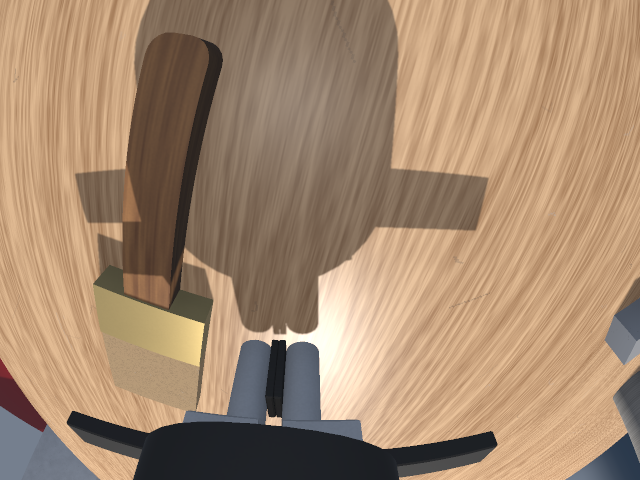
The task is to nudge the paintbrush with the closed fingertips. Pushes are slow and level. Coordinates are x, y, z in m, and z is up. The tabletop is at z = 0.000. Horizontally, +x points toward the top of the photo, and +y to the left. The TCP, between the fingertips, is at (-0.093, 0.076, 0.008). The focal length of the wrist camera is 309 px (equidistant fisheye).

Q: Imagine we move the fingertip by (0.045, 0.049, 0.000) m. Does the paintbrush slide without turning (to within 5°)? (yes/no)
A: no

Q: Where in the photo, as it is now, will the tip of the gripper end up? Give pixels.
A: (126, 247)
